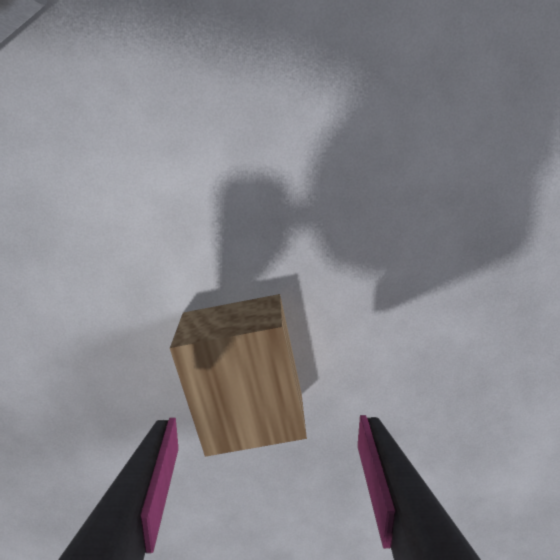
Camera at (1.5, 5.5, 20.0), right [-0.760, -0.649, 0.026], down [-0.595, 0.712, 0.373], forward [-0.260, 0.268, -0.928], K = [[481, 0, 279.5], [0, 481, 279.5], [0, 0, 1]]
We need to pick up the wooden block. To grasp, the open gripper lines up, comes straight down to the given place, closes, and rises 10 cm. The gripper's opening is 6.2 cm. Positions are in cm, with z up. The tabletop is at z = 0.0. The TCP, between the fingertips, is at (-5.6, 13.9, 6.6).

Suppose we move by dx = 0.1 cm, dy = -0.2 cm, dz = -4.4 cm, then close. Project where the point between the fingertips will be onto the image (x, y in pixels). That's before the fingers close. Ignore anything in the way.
(267, 358)

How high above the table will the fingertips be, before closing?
2.2 cm

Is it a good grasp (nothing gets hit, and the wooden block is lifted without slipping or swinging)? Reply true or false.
false
